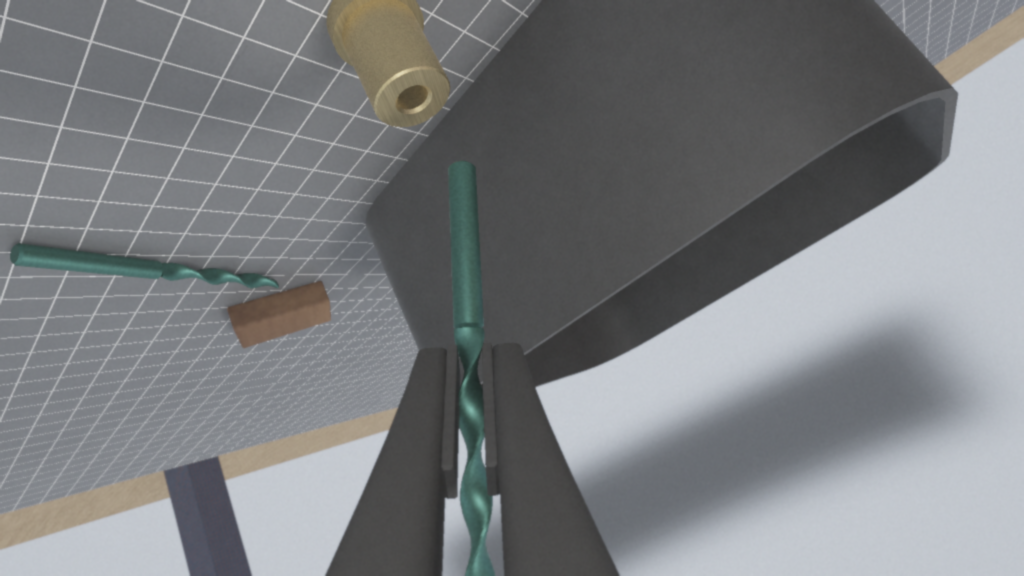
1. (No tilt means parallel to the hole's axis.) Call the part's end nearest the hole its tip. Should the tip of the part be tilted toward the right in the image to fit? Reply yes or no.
no
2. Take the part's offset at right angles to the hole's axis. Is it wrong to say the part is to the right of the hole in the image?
No
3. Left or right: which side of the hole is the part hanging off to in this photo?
right
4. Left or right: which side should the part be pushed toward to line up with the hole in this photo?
left
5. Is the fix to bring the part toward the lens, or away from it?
Toward the lens, 1.6 mm.
